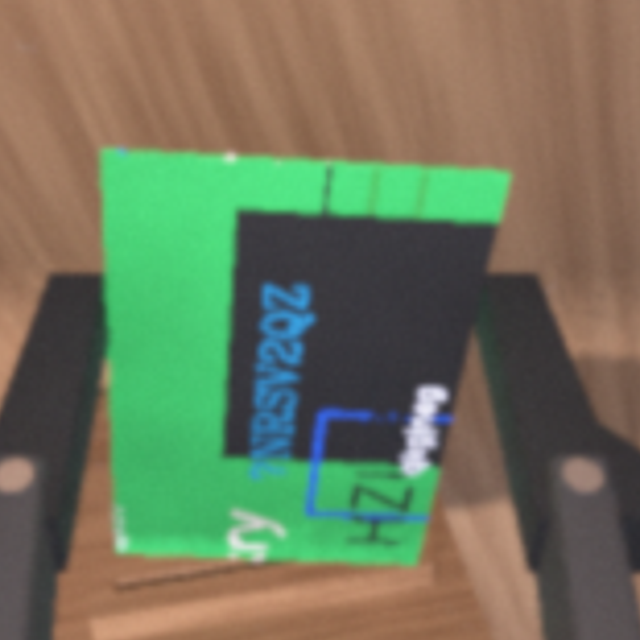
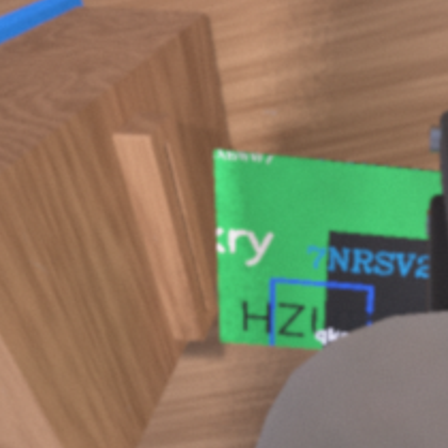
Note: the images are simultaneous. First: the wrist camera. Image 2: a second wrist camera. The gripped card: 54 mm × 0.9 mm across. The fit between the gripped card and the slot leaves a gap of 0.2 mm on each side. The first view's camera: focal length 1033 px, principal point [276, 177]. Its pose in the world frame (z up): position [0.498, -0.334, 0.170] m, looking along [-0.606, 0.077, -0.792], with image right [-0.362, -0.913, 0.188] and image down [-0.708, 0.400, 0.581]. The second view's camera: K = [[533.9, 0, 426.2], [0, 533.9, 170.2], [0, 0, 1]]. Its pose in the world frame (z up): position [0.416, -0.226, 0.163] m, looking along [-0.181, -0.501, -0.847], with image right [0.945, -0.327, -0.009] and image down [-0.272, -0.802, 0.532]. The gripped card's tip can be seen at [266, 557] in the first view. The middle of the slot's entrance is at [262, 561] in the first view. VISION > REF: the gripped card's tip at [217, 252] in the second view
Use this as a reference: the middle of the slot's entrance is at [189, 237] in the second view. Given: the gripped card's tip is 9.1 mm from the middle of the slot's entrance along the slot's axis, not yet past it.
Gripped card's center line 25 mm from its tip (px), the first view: [276, 465]
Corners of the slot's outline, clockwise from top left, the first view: [122, 581], [396, 535], [397, 541], [123, 588]
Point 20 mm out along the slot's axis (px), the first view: [262, 495]
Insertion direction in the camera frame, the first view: [0.00, 0.81, 0.59]
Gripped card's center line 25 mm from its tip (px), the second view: [319, 260]
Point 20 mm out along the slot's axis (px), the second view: [267, 240]
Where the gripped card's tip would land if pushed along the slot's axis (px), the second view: [180, 250]
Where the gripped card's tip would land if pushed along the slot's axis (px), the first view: [267, 586]
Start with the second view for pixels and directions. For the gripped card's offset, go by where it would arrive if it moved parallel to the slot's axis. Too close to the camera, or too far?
Too close.
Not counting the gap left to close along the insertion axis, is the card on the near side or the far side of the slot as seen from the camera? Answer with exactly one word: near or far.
near
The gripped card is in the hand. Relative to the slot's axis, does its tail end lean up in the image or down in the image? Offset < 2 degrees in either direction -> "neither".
Down
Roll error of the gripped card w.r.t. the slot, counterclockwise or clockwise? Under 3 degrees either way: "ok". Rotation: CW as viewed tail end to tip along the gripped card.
Clockwise
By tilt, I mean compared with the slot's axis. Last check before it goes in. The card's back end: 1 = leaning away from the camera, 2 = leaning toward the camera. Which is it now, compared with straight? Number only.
1
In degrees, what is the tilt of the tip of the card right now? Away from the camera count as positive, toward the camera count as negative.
-3.1°
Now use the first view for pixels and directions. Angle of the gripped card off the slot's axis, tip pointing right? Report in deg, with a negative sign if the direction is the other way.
-3.9
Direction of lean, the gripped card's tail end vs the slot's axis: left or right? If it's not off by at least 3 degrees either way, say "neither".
Right
